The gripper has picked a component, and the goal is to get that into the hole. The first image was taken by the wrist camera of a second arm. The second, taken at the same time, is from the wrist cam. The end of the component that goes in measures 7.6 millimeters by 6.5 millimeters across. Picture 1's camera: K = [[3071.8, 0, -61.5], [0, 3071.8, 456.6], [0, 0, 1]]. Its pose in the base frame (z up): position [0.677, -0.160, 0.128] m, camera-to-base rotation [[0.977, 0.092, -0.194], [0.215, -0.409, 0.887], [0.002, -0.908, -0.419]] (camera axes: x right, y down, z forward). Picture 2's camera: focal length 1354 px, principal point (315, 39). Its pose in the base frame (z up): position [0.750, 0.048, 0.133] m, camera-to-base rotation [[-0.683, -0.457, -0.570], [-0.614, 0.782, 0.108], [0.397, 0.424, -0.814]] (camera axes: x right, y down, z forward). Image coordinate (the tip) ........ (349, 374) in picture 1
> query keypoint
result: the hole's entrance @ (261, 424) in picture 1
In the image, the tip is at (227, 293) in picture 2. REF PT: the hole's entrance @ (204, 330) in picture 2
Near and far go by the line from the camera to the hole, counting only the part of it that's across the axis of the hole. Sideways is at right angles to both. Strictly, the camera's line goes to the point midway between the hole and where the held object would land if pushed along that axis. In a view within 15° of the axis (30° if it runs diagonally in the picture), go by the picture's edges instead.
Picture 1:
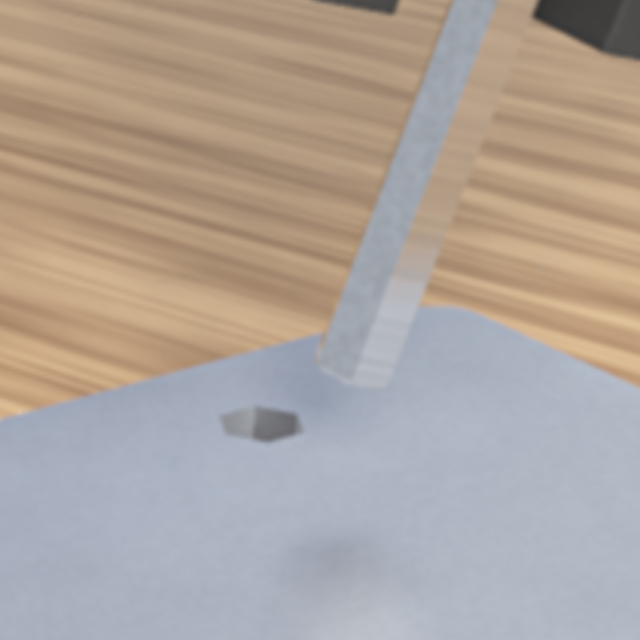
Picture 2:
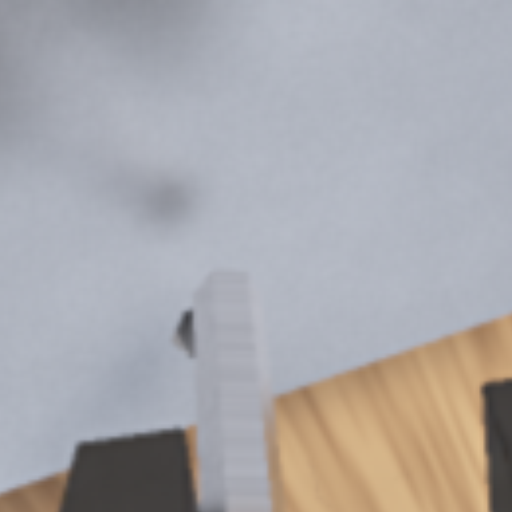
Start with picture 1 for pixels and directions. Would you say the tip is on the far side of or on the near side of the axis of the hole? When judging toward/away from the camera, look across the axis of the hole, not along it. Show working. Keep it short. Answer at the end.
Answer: Picture 1: tip at (349, 374), hole at (261, 424)
Picture 2: tip at (227, 293), hole at (204, 330)
Let g be the gap along the axis, d the offset away from picture 1's camera, and s the offset to the right in picture 1
s ≈ 7.6 mm
In picture 1 it looks 4.7 mm out along the axis: 0.91 g + 0.41 d - 0.01 s = 4.7
In picture 2 it looks 4.1 mm across the axis (right is positive): -0.84 d - 0.54 s = 4.1
Solving: g = 9.6 mm, d = -9.8 mm
=> near side
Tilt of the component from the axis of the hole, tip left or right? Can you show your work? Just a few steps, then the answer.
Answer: Tip at (349, 374)
30 mm back along its center line: (472, 55)
If it were straight, that would be at (370, 46)
The difference has a component of 103.8 px right
At about 11.95 px/mm, that's 103.8 / 11.95 = 8.7 mm
Its back end leans asin(8.7 / 30) = 17° that way, so its tip points left
=> left
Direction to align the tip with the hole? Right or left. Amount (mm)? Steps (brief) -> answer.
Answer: Tip at (349, 374), hole at (261, 424)
Gap along the axis ≈ 9.6 mm
Pushed straight in, it lands at (343, 473)
Its miss has a component of 84.3 px right
Scale that way ≈ 11.05 px/mm
Offset = 84.3 / 11.05 = 7.6 mm
=> left, 7.6 mm
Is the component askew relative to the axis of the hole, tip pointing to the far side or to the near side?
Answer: near side
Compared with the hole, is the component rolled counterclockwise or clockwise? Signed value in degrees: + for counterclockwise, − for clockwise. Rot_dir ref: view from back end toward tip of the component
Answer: -12
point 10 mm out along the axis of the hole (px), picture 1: (266, 324)
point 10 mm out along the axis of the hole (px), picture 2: (233, 382)
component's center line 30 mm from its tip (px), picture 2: (240, 481)
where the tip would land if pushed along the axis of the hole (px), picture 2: (198, 245)
